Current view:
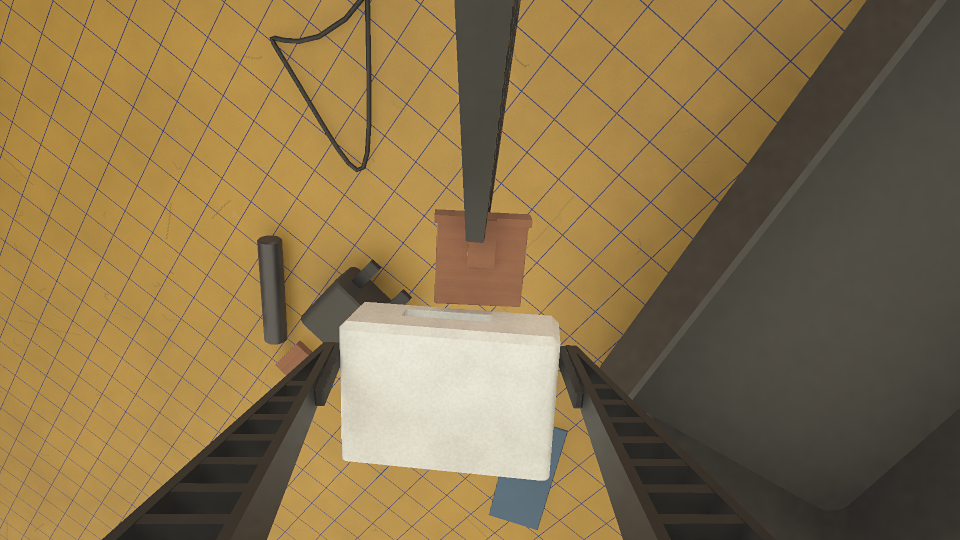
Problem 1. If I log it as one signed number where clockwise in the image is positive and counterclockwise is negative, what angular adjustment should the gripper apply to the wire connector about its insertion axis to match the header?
8°

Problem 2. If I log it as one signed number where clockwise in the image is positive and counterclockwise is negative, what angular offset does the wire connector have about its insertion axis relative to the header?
-8°

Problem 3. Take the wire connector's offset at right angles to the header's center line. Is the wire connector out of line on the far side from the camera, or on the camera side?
On the far side from the camera, 4 mm.

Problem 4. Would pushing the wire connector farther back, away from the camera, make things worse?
Yes

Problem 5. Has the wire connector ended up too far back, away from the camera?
Yes

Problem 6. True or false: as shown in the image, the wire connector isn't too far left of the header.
True

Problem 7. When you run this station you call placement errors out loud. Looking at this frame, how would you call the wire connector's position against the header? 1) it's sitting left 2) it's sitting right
2

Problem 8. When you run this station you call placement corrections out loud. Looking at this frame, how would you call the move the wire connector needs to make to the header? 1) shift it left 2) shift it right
1

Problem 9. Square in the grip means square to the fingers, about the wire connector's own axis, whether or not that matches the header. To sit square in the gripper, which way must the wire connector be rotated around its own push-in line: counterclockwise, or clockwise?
It must be rotated clockwise, by 8 degrees.

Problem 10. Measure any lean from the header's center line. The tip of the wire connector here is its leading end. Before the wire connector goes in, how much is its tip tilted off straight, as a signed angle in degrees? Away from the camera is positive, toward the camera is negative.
+6°
